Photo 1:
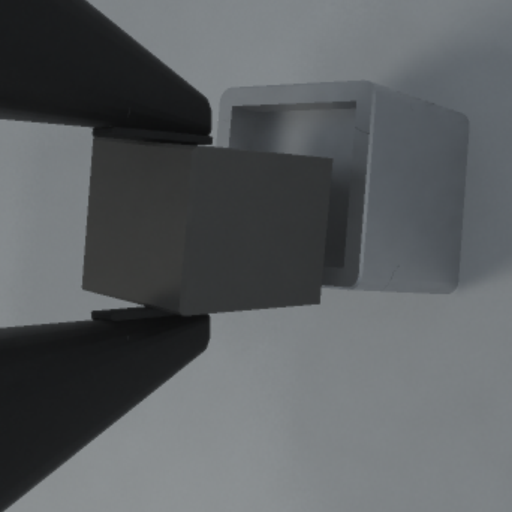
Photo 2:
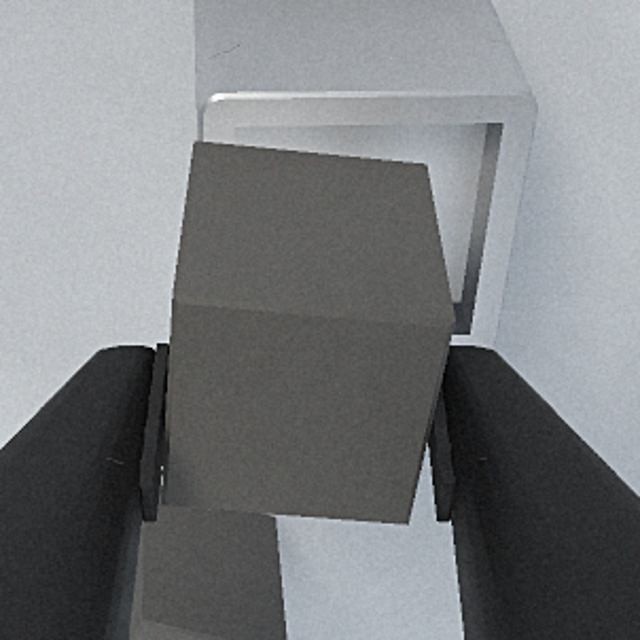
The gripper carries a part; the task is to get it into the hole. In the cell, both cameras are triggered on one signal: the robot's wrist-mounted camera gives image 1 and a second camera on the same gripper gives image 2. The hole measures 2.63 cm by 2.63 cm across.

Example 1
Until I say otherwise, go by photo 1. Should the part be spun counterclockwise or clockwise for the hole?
Counterclockwise
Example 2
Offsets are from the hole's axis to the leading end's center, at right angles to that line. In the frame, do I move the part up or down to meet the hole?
up
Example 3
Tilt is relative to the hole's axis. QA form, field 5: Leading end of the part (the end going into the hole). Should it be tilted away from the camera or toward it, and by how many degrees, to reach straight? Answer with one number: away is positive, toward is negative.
4°
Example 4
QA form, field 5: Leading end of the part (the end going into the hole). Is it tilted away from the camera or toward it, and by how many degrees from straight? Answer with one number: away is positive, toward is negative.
-4°
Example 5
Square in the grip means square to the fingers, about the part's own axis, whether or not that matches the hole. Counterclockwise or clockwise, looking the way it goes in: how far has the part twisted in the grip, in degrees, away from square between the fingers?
clockwise, 6 degrees
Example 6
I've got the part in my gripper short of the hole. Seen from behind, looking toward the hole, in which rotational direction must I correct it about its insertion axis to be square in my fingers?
Counter-clockwise
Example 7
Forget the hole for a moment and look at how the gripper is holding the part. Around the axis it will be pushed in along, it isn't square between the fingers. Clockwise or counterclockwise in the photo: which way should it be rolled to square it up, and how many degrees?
counterclockwise, 6 degrees
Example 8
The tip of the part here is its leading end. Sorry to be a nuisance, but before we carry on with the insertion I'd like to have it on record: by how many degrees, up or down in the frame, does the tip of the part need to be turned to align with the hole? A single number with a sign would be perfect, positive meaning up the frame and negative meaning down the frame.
-5°
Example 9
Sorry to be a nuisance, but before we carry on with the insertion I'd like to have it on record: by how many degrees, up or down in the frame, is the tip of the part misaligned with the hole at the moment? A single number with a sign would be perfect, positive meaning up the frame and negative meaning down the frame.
+5°
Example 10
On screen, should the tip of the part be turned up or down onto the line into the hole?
down
